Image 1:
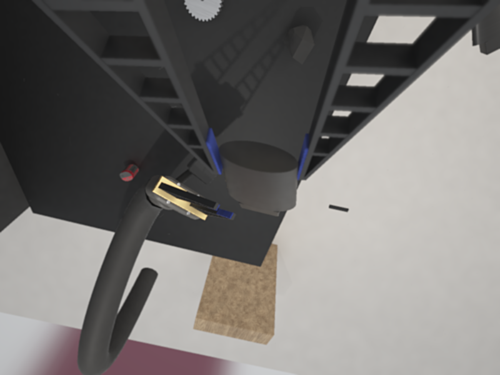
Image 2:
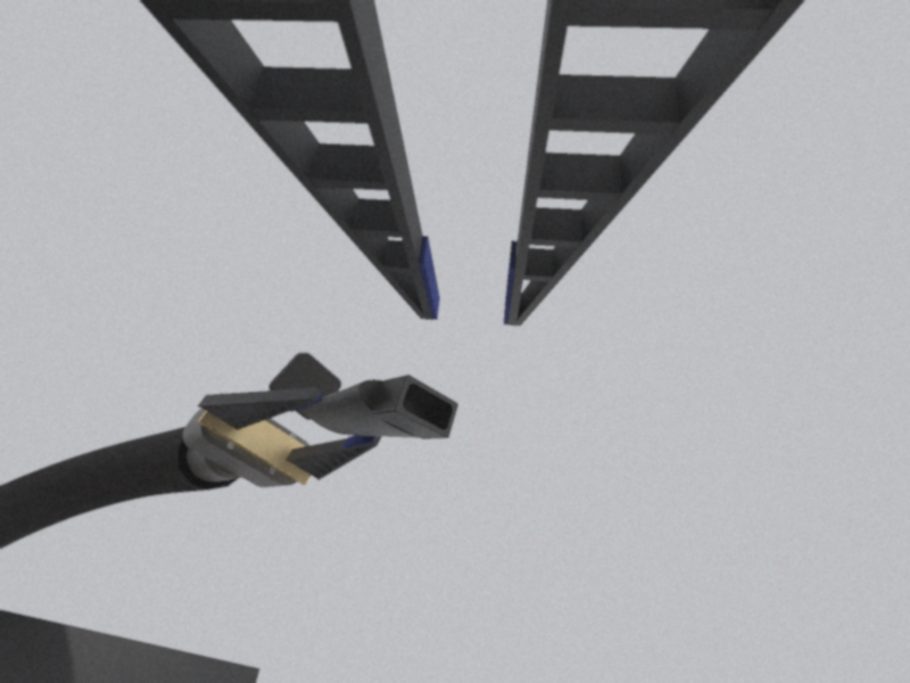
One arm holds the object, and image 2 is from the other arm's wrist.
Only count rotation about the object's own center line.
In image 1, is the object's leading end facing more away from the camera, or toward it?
Away
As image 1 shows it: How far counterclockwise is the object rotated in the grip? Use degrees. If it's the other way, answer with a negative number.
-9.1
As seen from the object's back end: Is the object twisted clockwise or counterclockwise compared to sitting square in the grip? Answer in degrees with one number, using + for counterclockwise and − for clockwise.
-9.1
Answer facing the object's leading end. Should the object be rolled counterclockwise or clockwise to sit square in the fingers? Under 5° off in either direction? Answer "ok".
Clockwise
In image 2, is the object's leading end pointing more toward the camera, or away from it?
Toward
